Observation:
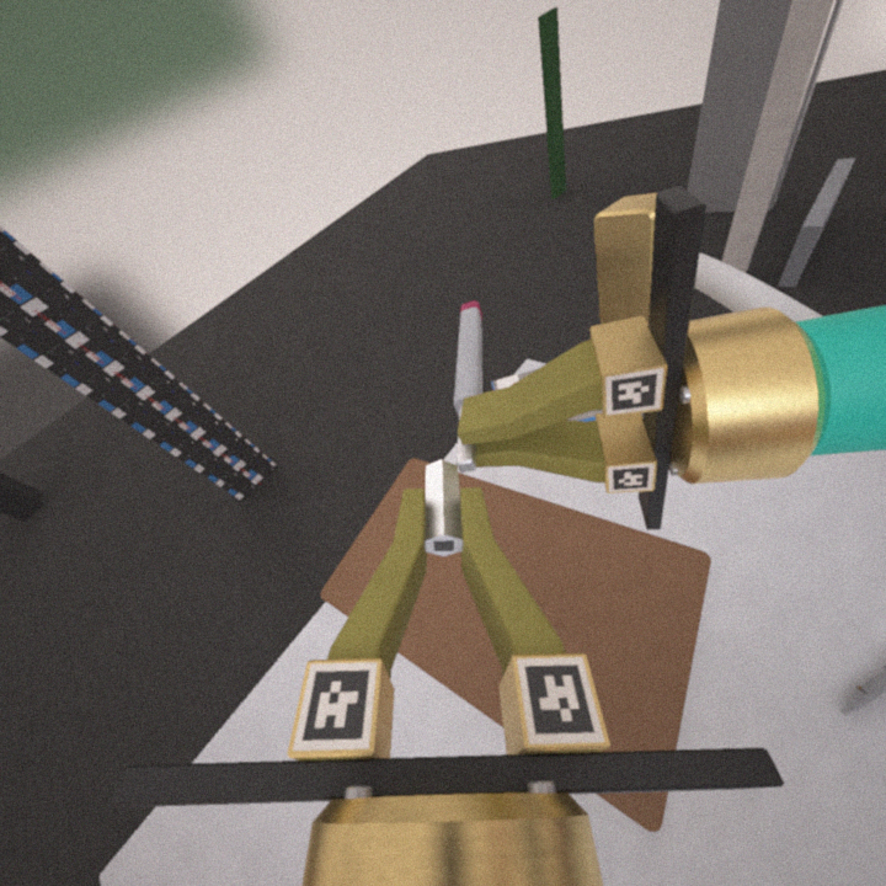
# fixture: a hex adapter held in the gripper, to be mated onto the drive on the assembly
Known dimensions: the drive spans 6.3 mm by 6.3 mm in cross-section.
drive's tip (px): (466, 467)
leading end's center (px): (442, 471)
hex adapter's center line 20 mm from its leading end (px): (443, 514)
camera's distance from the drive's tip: 13.9 cm
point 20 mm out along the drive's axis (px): (465, 511)
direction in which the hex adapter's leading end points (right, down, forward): [-0.02, -0.70, 0.71]
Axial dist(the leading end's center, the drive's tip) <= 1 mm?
yes
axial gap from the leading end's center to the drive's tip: 0.7 mm
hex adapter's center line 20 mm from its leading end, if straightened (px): (437, 514)
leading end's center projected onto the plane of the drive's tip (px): (442, 469)
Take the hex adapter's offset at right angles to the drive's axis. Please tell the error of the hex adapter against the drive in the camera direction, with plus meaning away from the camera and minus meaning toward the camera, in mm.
+2.0 mm
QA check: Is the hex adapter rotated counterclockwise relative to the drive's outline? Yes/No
No
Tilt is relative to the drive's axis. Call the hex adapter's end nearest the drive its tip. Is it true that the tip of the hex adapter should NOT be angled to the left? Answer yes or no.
yes
